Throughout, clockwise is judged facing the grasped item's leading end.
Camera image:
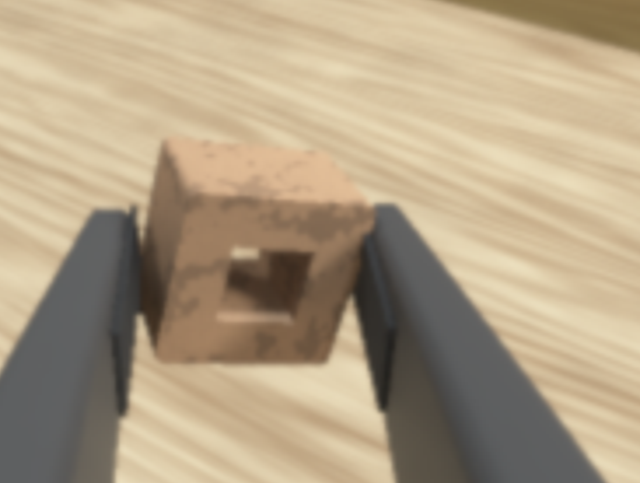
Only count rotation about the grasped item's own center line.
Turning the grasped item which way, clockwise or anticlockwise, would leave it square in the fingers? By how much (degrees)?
Clockwise, 13°

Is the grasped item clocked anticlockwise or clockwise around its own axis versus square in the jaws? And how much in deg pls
Anticlockwise, 13°
